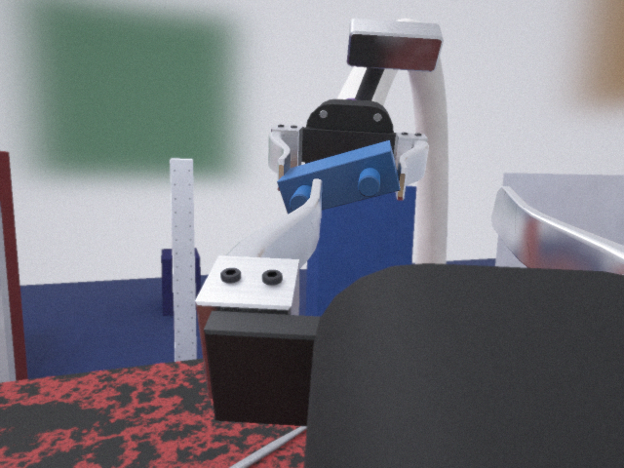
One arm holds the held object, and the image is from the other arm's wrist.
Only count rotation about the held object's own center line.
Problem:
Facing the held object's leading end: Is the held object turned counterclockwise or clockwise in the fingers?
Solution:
Counterclockwise
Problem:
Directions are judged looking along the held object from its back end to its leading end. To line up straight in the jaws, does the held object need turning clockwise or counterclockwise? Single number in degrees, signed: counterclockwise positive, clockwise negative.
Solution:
20
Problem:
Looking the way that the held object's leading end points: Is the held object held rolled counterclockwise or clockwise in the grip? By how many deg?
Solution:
Clockwise, 20°
